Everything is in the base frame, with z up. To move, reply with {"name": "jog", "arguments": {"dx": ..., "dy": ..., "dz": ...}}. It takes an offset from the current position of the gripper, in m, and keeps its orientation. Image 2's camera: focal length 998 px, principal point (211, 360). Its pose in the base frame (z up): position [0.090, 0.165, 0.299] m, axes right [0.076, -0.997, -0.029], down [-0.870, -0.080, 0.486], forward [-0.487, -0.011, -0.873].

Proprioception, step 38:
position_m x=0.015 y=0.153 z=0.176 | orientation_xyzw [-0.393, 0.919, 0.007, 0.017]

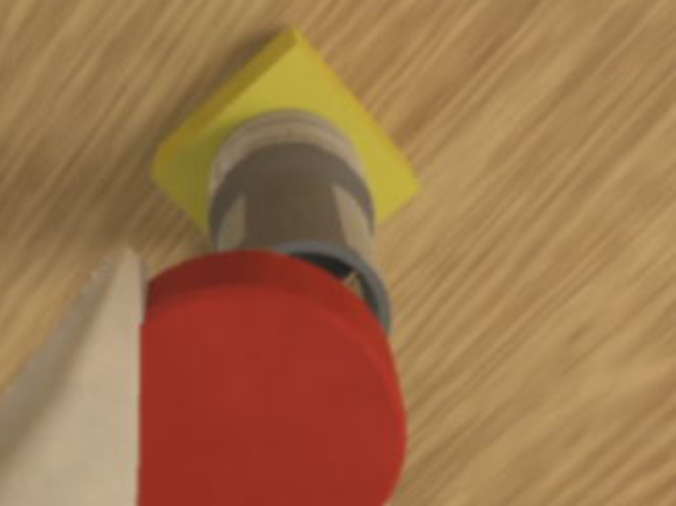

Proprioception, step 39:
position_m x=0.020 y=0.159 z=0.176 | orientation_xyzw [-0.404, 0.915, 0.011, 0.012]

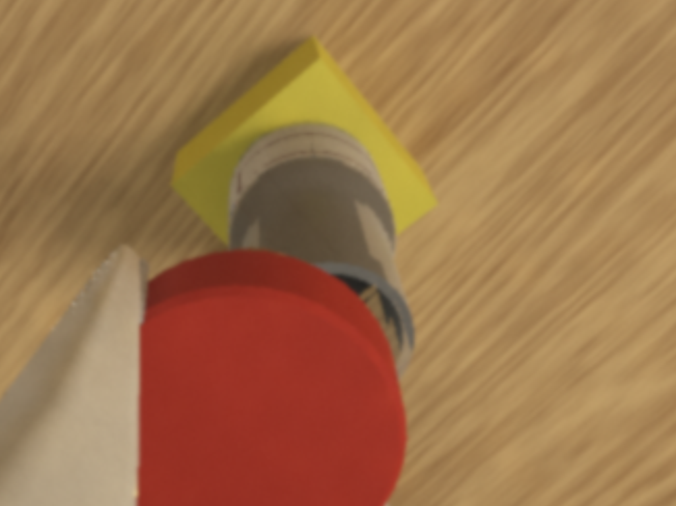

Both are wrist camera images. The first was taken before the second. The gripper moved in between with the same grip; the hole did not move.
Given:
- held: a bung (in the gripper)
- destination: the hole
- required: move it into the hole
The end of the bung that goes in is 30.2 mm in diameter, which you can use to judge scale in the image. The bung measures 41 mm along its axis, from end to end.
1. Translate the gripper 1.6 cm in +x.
{"name": "jog", "arguments": {"dx": 0.016, "dy": 0.000, "dz": 0.000}}
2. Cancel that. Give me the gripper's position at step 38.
x=0.015 y=0.153 z=0.176
